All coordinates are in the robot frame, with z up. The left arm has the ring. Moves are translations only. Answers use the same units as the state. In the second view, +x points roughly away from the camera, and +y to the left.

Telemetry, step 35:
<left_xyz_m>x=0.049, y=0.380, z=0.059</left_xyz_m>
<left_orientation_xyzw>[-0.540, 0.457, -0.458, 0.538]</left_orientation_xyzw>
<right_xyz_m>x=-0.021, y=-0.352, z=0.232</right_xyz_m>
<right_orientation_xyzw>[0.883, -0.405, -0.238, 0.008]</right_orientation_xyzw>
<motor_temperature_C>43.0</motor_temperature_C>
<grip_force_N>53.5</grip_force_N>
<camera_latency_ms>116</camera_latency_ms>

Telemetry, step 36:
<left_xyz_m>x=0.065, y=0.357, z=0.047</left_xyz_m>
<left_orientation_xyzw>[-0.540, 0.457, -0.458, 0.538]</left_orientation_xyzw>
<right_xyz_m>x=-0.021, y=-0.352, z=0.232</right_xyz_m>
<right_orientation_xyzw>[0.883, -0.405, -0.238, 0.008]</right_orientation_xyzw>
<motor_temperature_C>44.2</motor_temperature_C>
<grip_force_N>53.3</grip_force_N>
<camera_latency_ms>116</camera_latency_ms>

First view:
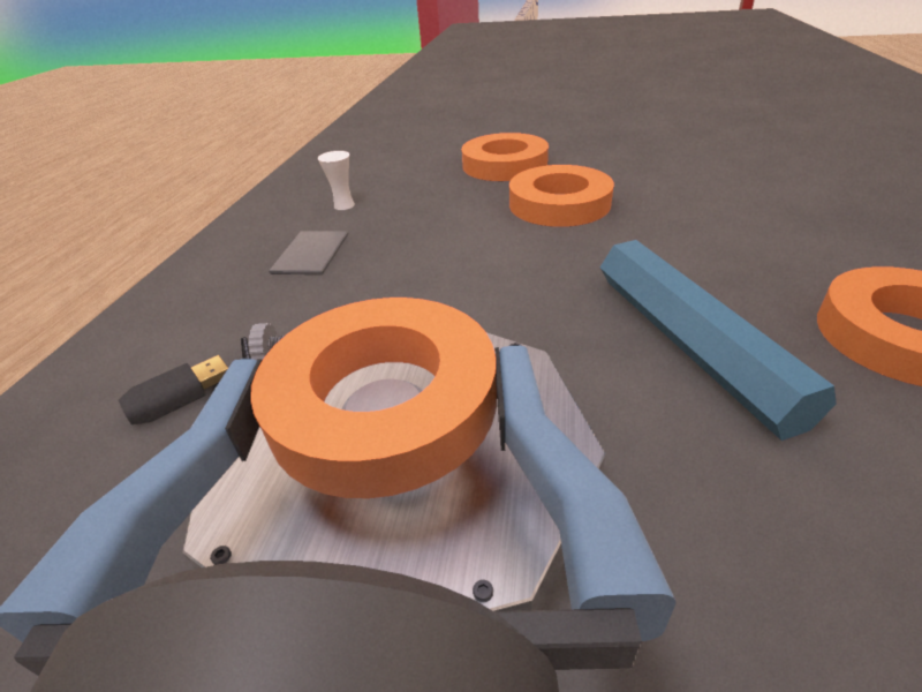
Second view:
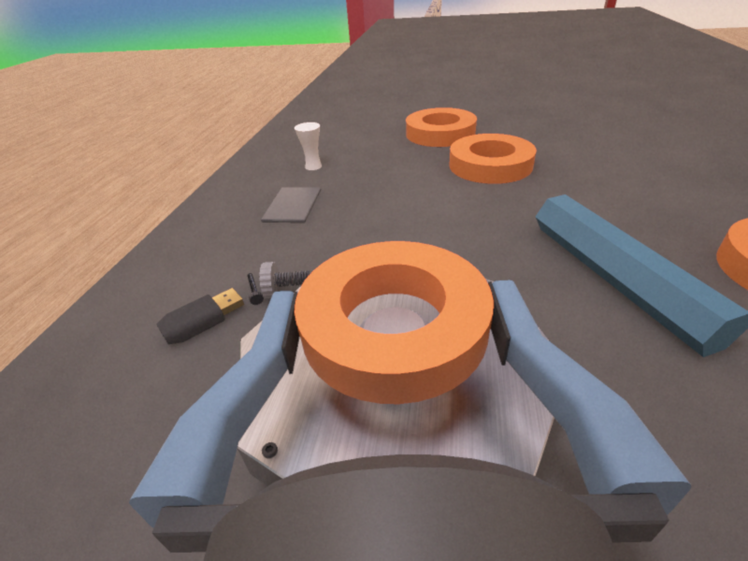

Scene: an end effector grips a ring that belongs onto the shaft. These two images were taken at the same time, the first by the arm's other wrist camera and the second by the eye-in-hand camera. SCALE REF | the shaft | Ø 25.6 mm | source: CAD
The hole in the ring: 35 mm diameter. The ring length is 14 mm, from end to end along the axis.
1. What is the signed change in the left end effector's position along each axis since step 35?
x=0.016, y=-0.023, z=-0.012

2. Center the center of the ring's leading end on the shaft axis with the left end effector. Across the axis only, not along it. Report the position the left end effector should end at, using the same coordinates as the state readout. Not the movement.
x=0.064, y=0.357, z=0.047
